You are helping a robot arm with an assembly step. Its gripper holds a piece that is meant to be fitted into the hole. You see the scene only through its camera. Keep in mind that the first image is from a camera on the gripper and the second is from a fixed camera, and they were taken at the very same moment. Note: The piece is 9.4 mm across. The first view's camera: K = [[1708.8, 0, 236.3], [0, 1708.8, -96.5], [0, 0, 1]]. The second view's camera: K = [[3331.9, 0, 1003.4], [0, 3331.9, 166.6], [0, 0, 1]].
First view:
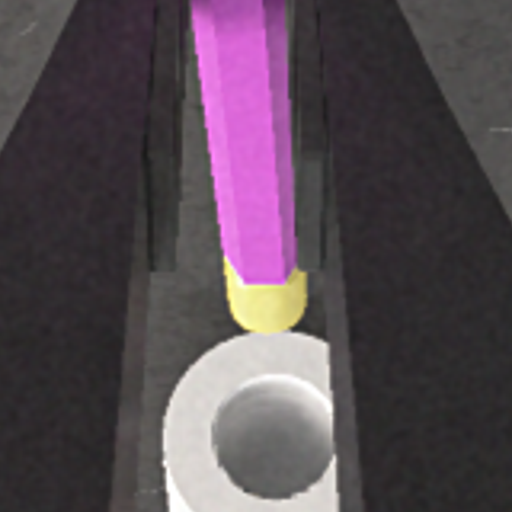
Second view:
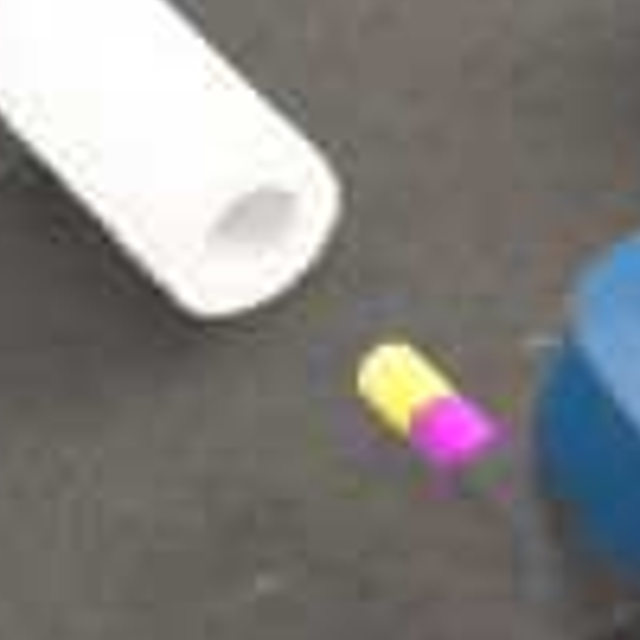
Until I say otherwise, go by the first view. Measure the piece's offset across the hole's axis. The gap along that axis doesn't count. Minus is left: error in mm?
-1.0 mm
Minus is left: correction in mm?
1.0 mm
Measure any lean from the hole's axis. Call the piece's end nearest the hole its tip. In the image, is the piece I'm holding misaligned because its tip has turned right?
Yes
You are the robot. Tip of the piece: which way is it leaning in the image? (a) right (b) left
a
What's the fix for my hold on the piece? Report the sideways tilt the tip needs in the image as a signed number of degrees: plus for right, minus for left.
-3°
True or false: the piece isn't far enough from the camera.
False
